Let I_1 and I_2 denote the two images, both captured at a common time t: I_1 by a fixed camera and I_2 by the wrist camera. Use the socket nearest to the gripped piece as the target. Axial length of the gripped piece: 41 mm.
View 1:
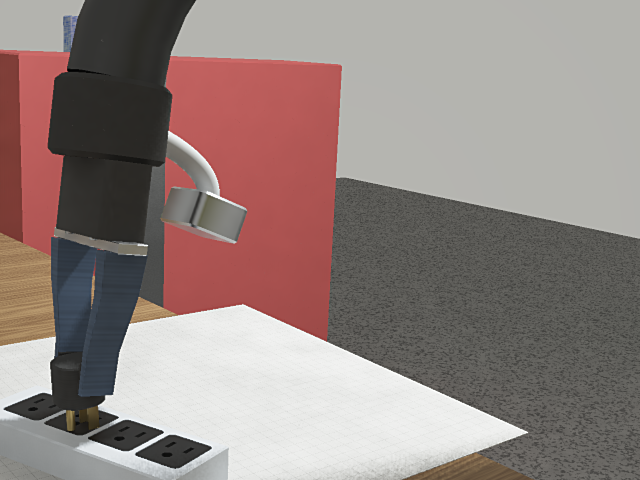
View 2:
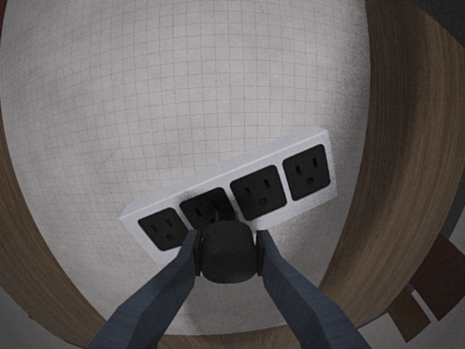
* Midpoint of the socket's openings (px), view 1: [81, 420]
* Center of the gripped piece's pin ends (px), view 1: [81, 427]
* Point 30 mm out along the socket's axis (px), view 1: [81, 372]
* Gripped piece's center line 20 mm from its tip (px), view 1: [78, 395]
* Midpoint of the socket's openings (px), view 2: [210, 215]
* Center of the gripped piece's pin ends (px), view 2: [226, 220]
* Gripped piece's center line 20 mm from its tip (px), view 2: [227, 241]
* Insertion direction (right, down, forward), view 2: [-0.09, -0.40, 0.91]
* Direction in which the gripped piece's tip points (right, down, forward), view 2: [-0.05, -0.44, 0.90]
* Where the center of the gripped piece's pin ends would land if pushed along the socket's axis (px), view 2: [226, 220]
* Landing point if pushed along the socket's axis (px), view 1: [81, 428]
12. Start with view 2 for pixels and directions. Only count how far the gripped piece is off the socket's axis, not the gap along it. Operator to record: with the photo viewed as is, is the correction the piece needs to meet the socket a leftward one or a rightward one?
Leftward
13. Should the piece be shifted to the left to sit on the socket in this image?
Yes
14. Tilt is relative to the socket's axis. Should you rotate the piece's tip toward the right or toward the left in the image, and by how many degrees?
Toward the left, 3°
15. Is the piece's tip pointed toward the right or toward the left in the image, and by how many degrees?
Toward the right, 3°
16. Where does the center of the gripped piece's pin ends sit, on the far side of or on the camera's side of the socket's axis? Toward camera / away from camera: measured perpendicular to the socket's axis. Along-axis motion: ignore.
Far side
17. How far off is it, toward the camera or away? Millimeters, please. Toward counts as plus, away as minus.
-5.3 mm
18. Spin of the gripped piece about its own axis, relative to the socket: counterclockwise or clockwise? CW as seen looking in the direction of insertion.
Clockwise
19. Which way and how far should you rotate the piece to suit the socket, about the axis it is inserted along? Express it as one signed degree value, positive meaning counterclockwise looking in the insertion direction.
+22°
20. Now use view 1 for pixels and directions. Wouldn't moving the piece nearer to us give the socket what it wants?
No
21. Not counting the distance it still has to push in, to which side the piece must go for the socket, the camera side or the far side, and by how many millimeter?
To the far side, 11.5 mm.
